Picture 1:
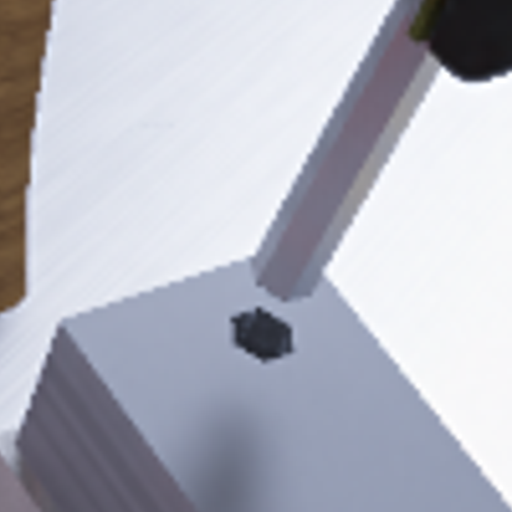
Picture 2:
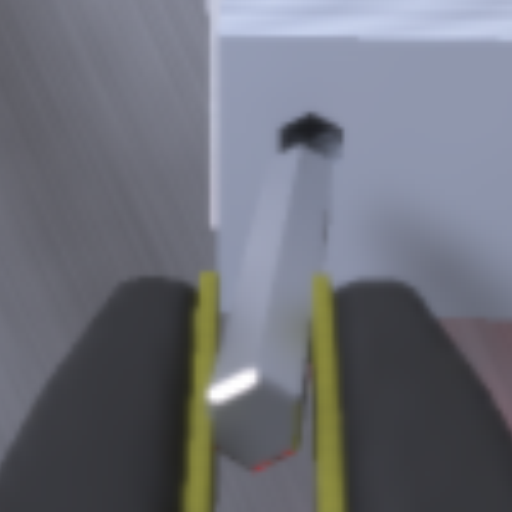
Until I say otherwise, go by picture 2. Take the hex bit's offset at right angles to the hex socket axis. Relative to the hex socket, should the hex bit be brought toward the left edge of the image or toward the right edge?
It should be brought toward the right edge.

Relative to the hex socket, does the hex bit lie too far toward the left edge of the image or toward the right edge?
It lies too far toward the left edge.

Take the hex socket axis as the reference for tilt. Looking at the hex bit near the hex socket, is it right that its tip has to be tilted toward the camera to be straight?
Yes

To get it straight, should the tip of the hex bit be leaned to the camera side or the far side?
Lean it 11° to the camera side.

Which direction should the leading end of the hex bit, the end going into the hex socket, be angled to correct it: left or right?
left

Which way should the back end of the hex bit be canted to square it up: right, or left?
It should be canted right.
